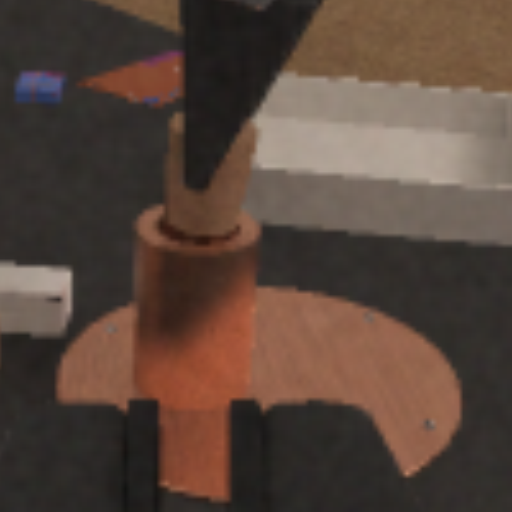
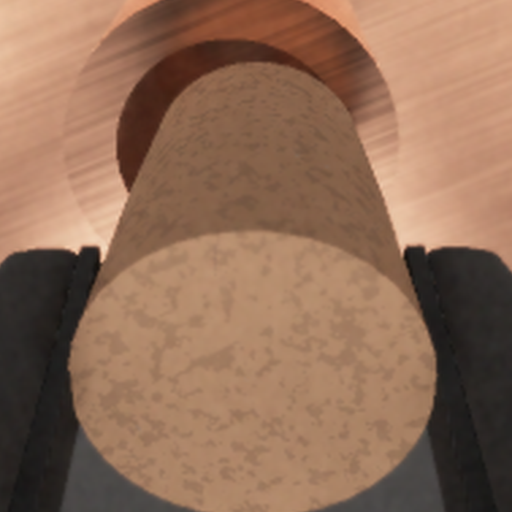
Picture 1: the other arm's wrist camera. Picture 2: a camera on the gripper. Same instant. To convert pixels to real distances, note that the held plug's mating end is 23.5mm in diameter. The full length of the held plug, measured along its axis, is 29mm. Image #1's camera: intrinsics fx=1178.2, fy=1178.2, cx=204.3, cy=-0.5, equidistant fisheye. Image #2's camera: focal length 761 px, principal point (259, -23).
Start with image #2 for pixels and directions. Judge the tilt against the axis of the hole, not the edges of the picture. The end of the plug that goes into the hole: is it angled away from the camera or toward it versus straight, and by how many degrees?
Toward the camera, 6°
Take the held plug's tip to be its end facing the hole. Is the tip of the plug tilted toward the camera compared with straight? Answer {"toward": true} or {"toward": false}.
{"toward": true}
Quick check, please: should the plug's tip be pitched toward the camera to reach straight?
No
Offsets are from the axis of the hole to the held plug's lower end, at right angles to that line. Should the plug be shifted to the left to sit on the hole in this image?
Yes
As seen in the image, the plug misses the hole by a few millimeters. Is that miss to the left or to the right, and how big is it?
To the right, 2.8 mm
